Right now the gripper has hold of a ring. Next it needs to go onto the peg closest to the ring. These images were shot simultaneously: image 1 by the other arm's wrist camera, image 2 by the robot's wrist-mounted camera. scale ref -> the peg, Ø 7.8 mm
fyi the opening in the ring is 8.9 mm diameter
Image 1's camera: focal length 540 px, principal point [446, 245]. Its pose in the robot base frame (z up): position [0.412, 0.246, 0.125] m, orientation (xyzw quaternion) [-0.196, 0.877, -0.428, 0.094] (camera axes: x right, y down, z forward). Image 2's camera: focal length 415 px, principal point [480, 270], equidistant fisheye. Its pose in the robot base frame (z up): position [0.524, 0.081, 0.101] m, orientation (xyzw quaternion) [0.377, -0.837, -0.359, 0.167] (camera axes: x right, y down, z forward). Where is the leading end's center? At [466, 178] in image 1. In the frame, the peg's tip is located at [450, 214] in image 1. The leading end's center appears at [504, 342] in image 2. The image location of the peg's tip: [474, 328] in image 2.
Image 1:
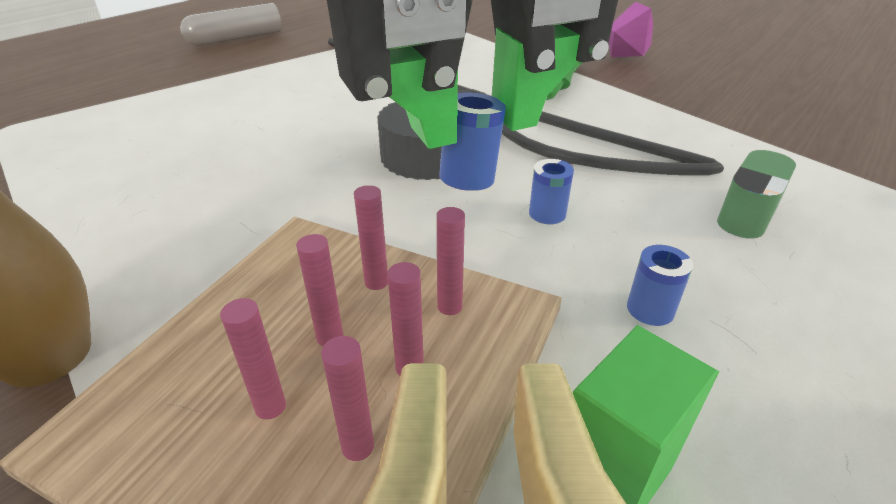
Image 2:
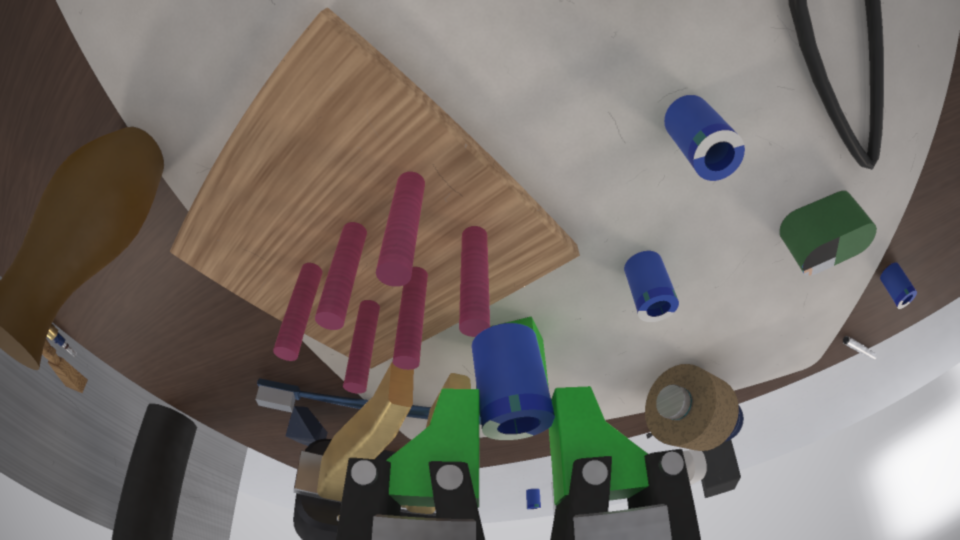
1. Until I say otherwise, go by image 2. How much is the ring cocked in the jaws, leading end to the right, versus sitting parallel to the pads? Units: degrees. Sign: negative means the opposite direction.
-6
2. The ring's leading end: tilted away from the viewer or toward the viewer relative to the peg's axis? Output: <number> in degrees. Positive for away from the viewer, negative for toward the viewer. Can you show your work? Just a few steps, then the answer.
If it were straight, the ring would be seen about 57° from end-on
It's seen about 56° from end-on
Its back end leans 57 - 56 = 1° toward the viewer, so its leading end points away from the viewer
So: 1
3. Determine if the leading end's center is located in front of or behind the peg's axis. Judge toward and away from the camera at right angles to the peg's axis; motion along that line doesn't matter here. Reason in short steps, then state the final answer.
Image 2: leading end at [504, 342], peg at [474, 328]
Image 1: leading end at [466, 178], peg at [450, 214]
Let g be the gap along the axis, d the offset away from image 2's camera, and s the offset to the right in image 2
s ≈ 6.9 mm
In image 2 it looks 3.3 mm out along the axis: 0.82 g + 0.58 d - 0.02 s = 3.3
In image 1 it looks 9.9 mm out along the axis: 0.82 g - 0.51 d + 0.25 s = 9.9
Solving: g = 7.3 mm, d = -4.3 mm
So: In front
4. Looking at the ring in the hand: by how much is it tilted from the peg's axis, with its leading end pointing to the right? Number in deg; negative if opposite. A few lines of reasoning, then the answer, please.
Leading end at [504, 342]
20 mm back along its center line: [518, 421]
If it were straight, that would be at [508, 423]
The difference has a component of 10.1 px to the right
At about 4.93 px/mm, that's 10.1 / 4.93 = 2.0 mm
Its back end leans asin(2.0 / 20) = 6° that way, so its leading end points to the left
So: -6
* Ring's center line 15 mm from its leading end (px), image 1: [473, 125]
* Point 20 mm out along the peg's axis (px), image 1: [451, 148]
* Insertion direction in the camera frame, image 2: [-0.01, -0.73, 0.69]
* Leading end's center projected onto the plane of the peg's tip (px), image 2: [502, 317]
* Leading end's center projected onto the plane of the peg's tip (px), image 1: [466, 200]
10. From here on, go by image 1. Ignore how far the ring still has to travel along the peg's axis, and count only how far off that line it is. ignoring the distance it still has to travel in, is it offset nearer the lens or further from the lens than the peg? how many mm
further from the lens, 7.0 mm
